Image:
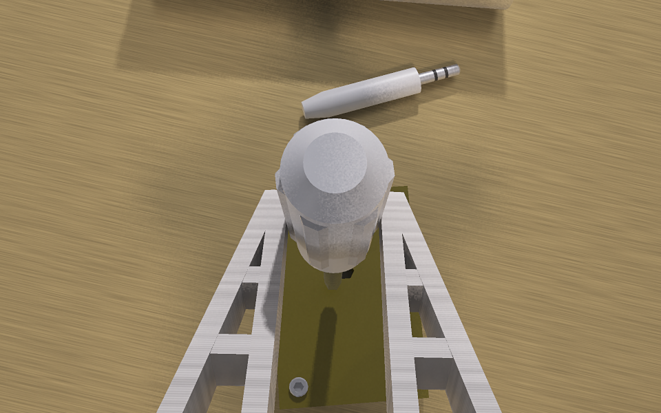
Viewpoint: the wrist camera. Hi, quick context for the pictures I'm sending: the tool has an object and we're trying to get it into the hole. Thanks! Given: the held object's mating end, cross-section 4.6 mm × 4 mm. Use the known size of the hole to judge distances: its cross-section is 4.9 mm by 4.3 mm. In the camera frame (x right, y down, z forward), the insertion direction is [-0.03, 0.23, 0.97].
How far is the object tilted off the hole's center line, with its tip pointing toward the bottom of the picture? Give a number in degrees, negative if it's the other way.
+1

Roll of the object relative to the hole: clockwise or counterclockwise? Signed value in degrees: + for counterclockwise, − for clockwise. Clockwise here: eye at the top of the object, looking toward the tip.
-5

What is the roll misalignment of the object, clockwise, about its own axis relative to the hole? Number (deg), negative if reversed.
+5

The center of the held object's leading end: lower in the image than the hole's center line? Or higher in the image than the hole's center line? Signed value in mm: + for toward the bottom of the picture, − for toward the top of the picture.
+4

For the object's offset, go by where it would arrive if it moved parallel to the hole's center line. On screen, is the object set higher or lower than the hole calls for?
lower

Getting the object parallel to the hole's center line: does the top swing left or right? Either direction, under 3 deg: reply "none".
none

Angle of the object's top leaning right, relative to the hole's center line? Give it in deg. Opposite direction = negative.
-2
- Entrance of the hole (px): (345, 271)
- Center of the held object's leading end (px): (332, 282)
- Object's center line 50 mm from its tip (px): (333, 248)
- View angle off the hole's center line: 8 deg
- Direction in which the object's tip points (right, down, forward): [0.00, 0.25, 0.97]

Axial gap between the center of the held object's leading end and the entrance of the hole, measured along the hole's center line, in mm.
Can't tell exactly from nearly end-on: probably 0 to 15 mm. A look from the side would settle it.
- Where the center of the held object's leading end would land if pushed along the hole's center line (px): (332, 285)
